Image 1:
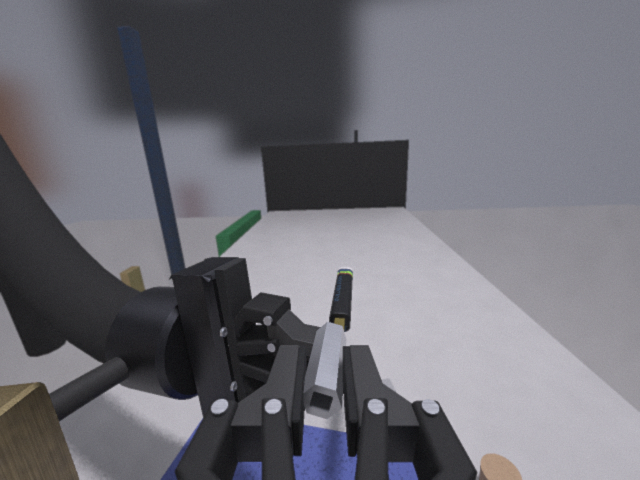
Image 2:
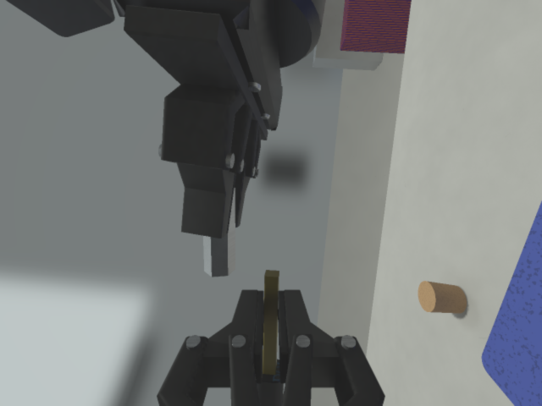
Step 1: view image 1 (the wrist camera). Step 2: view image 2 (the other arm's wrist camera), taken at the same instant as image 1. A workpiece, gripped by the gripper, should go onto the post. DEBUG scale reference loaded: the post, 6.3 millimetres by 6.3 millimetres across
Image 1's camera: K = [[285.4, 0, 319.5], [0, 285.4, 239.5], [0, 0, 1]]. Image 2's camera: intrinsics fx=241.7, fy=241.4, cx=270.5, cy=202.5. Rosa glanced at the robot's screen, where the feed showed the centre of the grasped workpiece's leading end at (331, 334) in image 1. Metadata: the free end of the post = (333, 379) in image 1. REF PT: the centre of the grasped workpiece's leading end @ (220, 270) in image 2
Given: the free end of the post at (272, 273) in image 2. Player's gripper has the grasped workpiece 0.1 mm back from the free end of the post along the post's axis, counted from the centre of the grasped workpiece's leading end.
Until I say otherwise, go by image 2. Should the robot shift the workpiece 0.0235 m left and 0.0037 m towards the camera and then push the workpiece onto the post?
Not yet. That move goes the wrong way. Turn the workpiece 13 deg counterclockwise, as seen from its rear end. Shift the workpiece 0.0235 m right and 0.0037 m towards the camera. Then push it straight on.
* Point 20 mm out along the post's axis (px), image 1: (329, 414)
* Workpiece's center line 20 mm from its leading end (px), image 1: (326, 364)
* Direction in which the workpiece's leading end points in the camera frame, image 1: [0.13, -0.25, 0.96]
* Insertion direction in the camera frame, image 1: [0.13, -0.25, 0.96]
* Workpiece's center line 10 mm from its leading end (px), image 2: (219, 250)
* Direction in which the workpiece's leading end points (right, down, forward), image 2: [-0.02, 0.98, 0.18]
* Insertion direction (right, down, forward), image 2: [-0.02, 0.98, 0.18]
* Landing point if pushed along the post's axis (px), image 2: (220, 271)
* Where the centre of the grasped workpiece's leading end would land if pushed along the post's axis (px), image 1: (331, 334)
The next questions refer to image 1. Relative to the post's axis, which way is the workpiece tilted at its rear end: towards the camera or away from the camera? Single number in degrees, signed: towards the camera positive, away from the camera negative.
0
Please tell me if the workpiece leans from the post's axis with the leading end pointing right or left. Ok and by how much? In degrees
0 deg
